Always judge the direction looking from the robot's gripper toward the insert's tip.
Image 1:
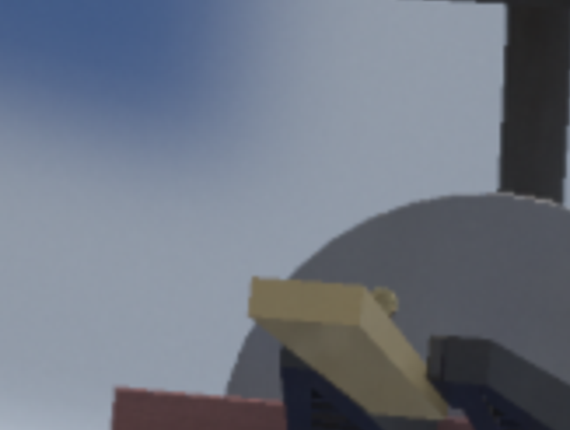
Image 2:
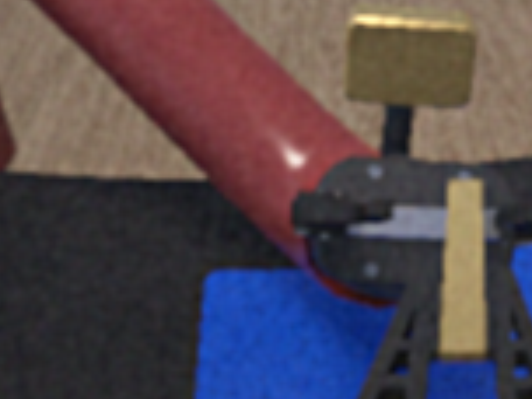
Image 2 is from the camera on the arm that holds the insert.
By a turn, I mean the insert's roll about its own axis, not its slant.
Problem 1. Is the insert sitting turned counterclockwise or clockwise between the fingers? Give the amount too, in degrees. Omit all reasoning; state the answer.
0 degrees
